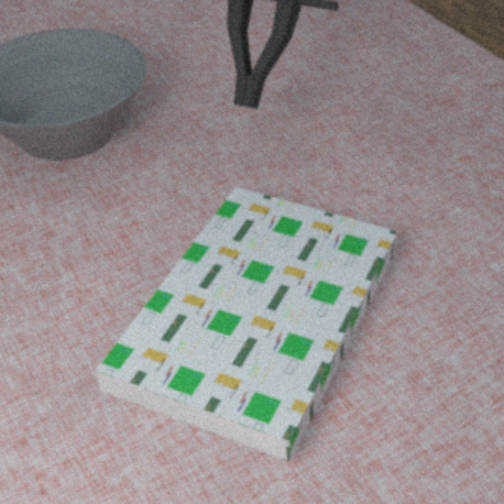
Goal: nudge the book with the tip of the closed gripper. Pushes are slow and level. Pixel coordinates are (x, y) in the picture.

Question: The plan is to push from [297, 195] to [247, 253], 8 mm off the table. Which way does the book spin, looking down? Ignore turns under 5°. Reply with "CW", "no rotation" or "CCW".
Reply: CCW
